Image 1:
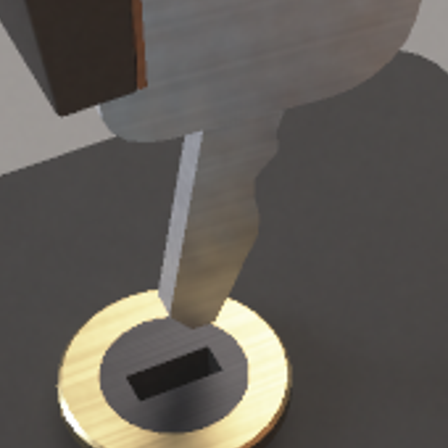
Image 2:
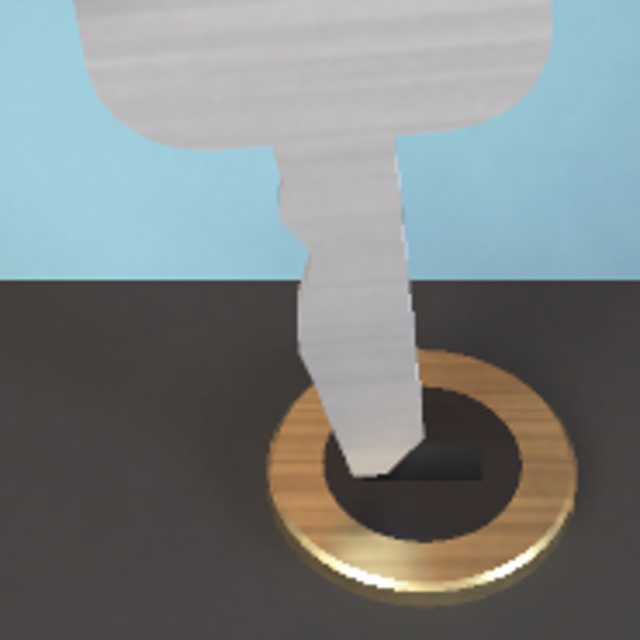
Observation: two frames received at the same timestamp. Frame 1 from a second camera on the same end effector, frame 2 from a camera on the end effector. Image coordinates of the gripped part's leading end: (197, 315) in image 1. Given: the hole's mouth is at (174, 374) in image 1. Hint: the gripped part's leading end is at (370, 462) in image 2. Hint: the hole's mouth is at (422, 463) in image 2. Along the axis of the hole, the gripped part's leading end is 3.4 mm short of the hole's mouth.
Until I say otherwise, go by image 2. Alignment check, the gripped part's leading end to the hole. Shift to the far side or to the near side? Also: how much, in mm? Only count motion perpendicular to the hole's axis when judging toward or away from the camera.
3 mm to the far side
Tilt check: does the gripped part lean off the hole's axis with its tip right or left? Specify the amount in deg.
6.5 degrees right
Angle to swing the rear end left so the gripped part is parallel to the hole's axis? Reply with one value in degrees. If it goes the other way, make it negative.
-6.5
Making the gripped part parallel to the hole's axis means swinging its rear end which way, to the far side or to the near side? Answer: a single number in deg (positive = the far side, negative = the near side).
-6.8
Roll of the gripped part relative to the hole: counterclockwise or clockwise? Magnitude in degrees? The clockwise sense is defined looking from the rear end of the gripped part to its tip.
0.0 degrees
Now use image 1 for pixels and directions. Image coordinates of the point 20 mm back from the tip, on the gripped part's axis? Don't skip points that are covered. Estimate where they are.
(227, 166)
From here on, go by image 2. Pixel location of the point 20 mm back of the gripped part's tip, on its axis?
(341, 224)
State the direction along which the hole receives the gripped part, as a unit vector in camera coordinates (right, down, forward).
[0.00, 0.57, 0.82]
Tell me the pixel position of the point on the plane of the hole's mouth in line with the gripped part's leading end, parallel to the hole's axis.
(368, 493)
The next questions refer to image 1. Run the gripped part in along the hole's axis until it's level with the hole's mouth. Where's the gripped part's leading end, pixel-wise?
(198, 339)
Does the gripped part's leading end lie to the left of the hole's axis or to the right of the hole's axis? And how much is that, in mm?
2 mm right
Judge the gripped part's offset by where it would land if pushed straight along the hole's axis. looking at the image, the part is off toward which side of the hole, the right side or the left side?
the right side
